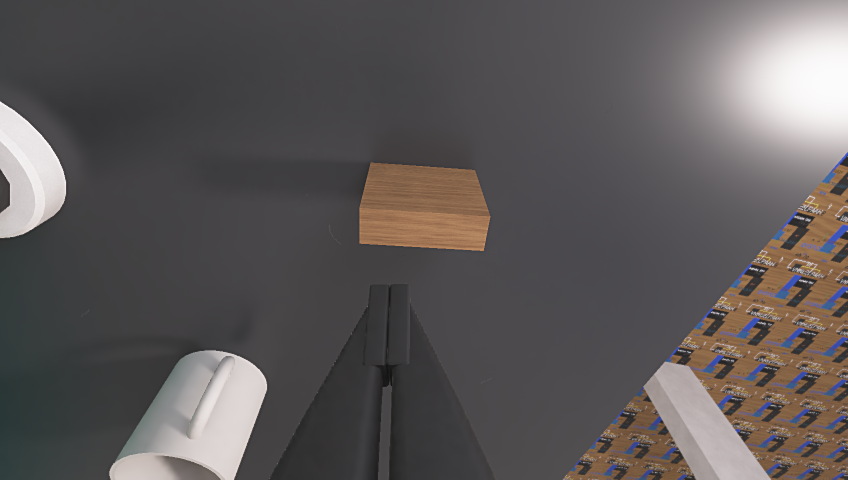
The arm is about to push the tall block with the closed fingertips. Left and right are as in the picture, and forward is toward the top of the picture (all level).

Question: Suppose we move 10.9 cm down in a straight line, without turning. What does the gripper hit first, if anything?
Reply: The tall block
